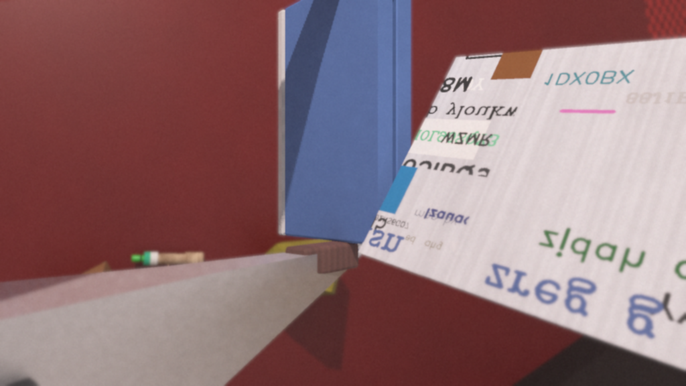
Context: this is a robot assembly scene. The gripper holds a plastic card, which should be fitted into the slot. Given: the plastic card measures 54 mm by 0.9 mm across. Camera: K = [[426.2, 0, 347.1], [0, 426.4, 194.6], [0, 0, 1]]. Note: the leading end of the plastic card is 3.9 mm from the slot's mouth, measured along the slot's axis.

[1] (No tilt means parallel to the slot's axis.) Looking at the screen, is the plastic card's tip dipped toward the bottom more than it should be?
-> No

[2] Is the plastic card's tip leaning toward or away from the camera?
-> It's leaning away from the camera.

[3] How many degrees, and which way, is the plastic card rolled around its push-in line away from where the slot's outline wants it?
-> 30° clockwise.

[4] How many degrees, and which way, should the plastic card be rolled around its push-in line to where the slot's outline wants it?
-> 30° counterclockwise.
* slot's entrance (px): (395, 106)
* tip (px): (410, 148)
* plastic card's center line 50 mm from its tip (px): (678, 175)
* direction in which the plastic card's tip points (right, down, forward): [-0.69, -0.16, 0.71]
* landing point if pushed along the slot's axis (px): (397, 150)
